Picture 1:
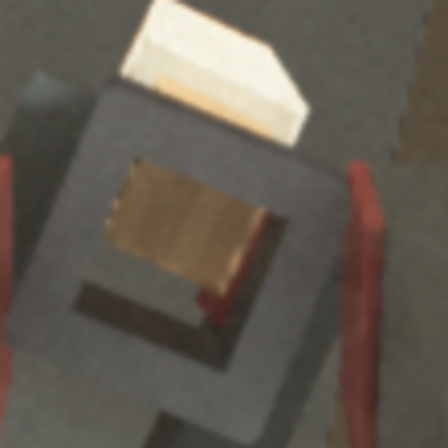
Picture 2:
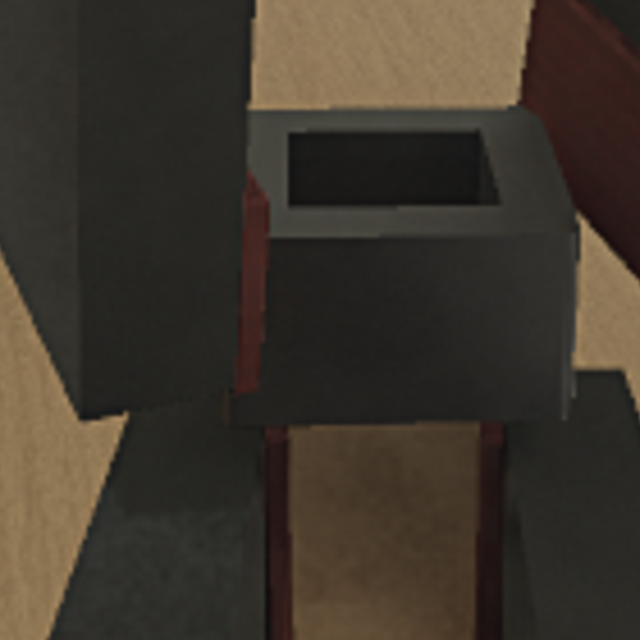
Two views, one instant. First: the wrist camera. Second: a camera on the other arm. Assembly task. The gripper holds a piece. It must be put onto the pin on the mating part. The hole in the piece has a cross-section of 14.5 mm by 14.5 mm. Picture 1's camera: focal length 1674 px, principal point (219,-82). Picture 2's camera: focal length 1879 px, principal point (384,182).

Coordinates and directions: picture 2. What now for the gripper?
Roll the piece 3.1 deg clockwise, as seen from its tail end. Move the piece 3.0 mm away from the viewer. Then slide it straight on.

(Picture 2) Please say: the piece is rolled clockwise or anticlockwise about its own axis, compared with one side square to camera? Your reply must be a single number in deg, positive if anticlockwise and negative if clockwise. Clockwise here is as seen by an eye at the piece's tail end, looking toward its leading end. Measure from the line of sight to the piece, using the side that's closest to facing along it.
3.4

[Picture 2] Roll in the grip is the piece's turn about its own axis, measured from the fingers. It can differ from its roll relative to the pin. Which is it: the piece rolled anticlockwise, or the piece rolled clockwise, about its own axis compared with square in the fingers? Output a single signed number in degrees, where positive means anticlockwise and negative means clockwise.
-22.0

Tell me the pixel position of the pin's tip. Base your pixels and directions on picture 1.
(189,202)

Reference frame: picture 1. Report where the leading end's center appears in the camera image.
(178,236)

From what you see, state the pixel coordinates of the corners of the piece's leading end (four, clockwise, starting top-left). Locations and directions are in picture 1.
(111,69), (344,167), (246,402), (11,304)

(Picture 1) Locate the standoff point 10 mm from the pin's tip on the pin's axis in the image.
(189,221)

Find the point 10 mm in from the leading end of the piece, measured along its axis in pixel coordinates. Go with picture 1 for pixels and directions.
(180,255)

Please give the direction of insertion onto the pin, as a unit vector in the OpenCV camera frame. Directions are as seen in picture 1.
[-0.02, 0.00, 1.00]

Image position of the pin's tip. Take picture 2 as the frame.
(383,349)

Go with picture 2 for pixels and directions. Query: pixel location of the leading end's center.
(388,344)

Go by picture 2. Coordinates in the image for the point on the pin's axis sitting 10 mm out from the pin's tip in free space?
(383,231)

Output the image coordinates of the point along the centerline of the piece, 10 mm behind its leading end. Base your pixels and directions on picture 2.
(389,221)

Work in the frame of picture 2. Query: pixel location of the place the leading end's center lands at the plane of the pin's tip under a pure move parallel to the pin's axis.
(388,369)

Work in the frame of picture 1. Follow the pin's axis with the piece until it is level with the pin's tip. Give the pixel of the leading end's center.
(178,231)
